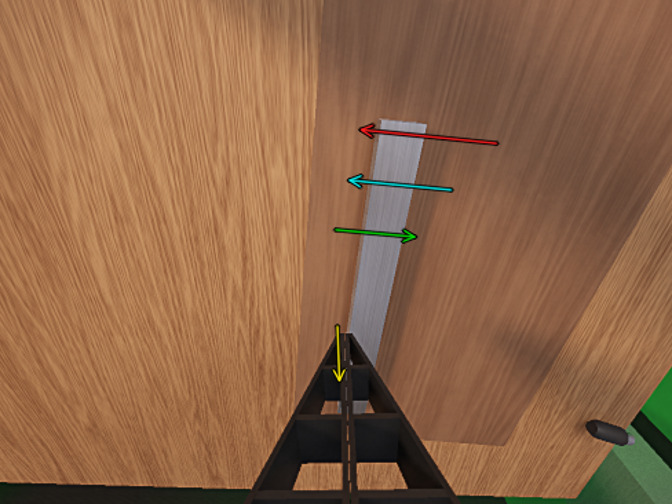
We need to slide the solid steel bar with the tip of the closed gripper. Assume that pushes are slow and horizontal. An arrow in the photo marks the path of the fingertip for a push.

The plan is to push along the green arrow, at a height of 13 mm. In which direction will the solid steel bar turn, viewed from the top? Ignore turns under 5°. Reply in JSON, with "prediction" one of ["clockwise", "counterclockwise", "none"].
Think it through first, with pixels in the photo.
The push goes from (335, 229) to (414, 236).
In the photo, it goes mostly right.
The center of mass is at (369, 297).
The push's line passes above the center of mass.
Pushing right, above the center of mass, turns it clockwise.
Answer: {"prediction": "clockwise"}
